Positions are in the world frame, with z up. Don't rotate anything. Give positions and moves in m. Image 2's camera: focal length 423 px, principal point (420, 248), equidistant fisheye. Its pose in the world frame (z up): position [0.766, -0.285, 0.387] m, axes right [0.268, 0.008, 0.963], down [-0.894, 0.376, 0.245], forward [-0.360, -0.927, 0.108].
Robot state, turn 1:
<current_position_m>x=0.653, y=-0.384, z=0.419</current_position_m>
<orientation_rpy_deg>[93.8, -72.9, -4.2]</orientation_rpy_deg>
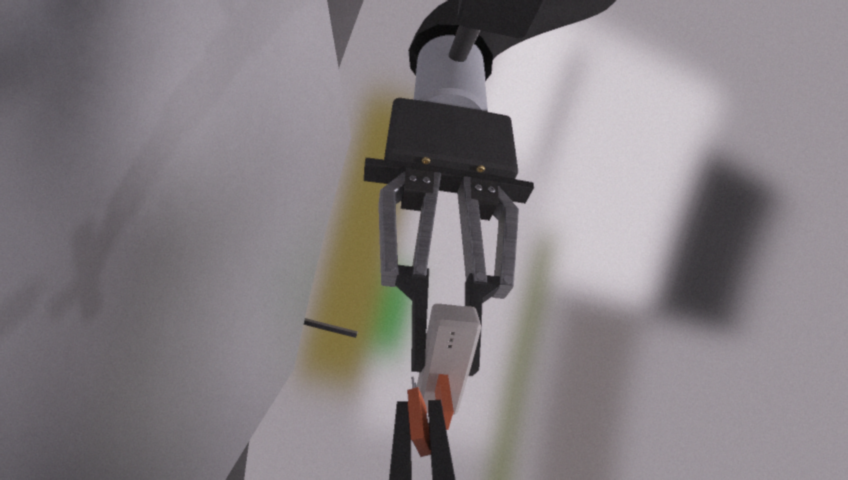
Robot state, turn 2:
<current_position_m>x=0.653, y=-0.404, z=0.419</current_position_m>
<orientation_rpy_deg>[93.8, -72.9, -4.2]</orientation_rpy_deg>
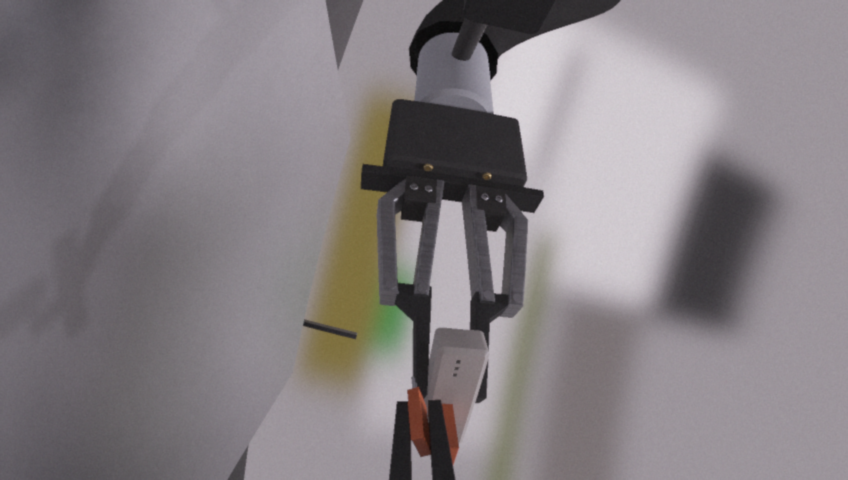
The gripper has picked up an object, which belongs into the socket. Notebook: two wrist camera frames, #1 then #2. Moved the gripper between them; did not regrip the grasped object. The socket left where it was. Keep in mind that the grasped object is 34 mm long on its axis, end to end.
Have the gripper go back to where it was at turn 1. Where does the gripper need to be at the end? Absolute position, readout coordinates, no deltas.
x=0.653, y=-0.384, z=0.419
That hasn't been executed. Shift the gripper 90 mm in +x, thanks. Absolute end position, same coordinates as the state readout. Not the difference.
x=0.743, y=-0.404, z=0.419
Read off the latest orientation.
[93.8, -72.9, -4.2]
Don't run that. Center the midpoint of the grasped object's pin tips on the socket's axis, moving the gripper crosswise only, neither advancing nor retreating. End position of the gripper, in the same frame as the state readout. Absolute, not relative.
x=0.664, y=-0.405, z=0.433
